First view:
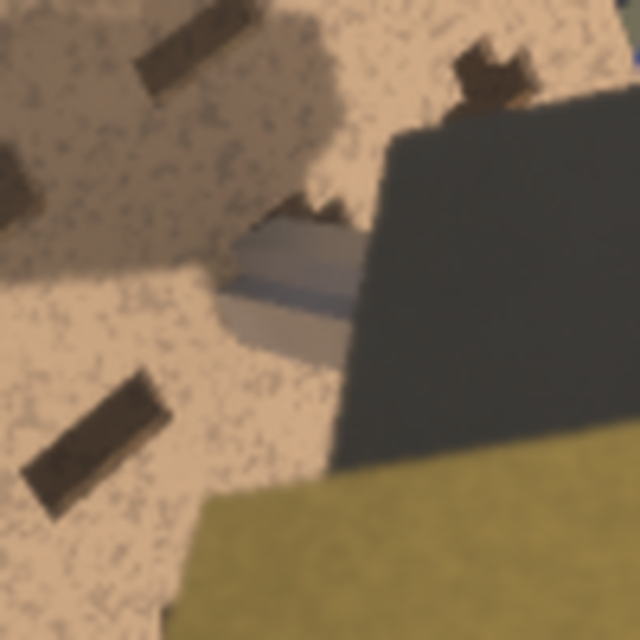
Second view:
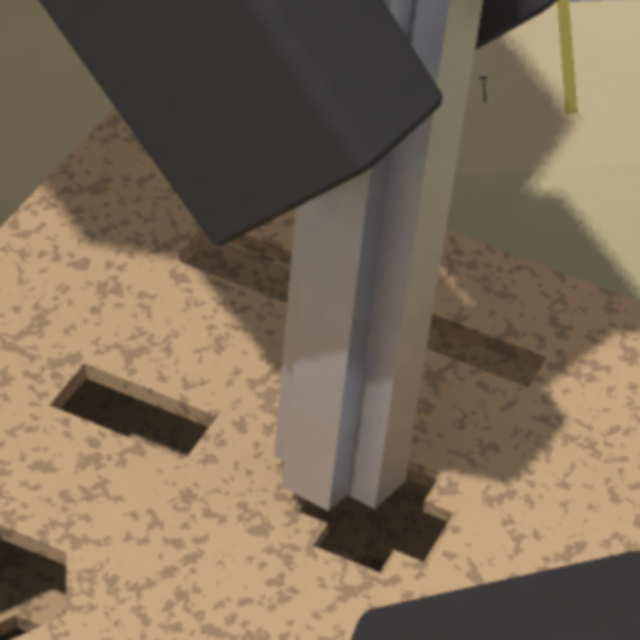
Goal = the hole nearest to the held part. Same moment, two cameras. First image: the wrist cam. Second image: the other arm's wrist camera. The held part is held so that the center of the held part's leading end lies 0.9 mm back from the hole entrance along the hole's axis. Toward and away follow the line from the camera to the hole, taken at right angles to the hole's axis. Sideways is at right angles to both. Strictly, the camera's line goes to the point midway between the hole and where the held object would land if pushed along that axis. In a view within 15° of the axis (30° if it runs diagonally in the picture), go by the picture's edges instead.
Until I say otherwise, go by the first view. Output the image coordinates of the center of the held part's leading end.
(271, 286)
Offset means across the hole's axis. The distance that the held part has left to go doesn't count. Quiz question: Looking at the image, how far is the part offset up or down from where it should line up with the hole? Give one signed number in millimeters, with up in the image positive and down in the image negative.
-3.1 mm
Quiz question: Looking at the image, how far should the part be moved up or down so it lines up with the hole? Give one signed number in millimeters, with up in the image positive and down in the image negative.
+3.1 mm
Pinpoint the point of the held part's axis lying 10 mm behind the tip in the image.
(331, 298)
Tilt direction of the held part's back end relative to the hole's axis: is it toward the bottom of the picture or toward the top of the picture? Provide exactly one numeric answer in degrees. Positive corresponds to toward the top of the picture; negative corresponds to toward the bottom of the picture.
4.7
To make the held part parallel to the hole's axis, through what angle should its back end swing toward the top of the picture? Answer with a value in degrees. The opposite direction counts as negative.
-4.7
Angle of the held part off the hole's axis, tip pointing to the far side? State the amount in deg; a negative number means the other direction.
7.0
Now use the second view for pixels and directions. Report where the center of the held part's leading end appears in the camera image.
(338, 474)
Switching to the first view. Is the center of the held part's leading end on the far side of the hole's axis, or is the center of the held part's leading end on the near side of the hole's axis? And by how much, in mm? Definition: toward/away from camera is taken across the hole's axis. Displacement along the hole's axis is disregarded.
near side, 4.1 mm
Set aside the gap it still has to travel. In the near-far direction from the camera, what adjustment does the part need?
Move it farther from the camera.
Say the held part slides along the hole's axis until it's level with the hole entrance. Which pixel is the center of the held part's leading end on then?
(265, 283)
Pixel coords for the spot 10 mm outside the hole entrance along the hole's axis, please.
(375, 287)
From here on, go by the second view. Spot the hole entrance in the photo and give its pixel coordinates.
(376, 508)
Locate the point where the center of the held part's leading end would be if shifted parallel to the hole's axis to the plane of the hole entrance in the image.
(338, 480)
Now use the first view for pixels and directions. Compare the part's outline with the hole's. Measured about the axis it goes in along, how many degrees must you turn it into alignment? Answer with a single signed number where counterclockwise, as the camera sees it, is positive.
+8.6 degrees
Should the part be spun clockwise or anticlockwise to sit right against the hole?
anticlockwise
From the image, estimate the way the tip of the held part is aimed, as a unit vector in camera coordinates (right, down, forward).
[-0.61, 0.02, 0.79]
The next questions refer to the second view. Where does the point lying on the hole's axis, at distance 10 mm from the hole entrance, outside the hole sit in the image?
(382, 437)
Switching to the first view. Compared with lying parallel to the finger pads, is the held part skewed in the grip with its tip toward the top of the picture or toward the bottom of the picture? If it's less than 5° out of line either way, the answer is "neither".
down
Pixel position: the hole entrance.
(307, 264)
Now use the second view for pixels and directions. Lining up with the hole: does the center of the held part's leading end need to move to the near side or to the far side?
near side
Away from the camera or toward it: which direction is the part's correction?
Toward the camera.
